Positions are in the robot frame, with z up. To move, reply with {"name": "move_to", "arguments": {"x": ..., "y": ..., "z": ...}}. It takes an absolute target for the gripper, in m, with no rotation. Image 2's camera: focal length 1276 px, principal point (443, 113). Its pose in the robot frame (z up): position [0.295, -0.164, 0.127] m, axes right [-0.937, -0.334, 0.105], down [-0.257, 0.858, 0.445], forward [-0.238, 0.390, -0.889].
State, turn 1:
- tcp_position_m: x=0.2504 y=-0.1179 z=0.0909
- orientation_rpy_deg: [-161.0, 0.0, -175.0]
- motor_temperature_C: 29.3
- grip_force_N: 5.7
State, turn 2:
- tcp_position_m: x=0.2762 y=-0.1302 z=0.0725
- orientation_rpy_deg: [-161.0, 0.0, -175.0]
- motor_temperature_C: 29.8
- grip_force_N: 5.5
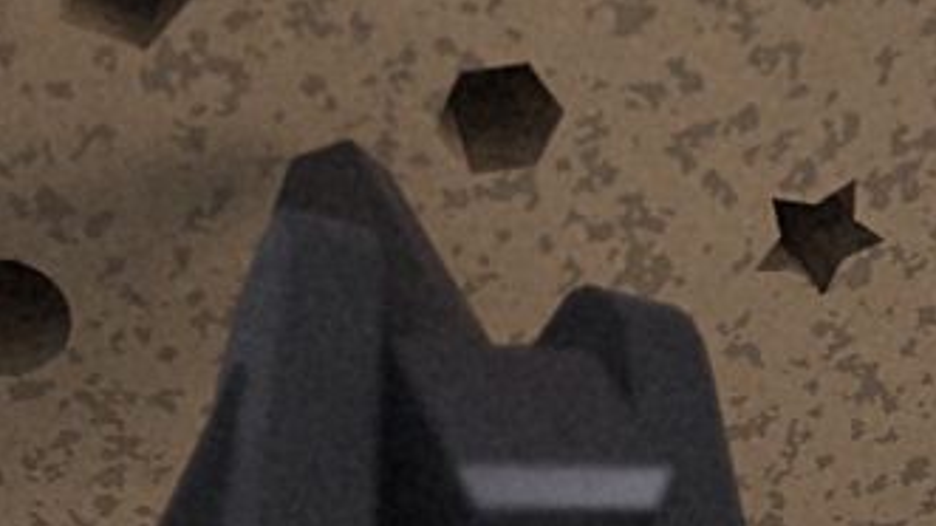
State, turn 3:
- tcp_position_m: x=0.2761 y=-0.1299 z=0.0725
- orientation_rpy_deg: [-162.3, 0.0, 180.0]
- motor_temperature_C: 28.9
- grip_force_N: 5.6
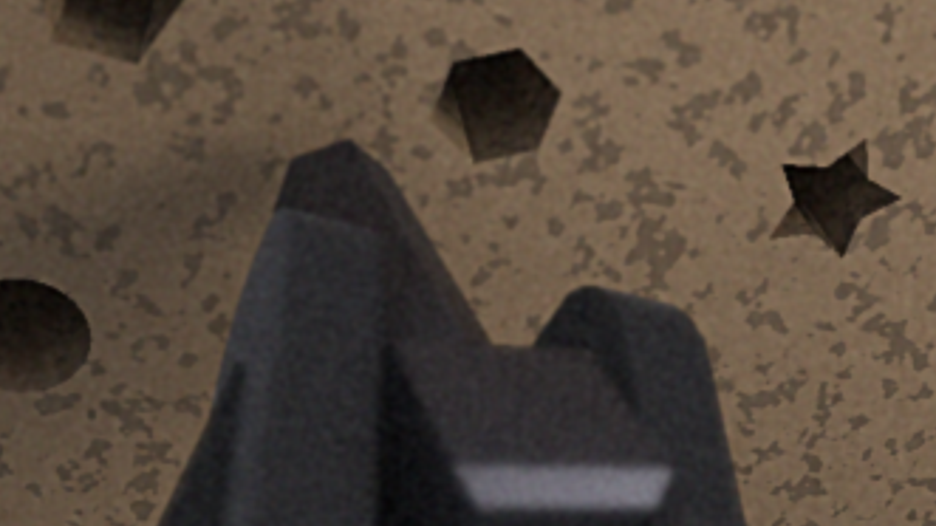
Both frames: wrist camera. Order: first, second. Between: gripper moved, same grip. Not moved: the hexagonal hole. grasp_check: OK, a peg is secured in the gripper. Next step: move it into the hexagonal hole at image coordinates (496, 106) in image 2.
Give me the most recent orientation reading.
[-162.3, 0.0, 180.0]

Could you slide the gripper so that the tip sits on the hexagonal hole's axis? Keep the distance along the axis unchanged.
{"name": "move_to", "arguments": {"x": 0.2675, "y": -0.1362, "z": 0.0725}}

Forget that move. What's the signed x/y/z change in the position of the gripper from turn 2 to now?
x=-0.0001 y=0.0003 z=0.0000
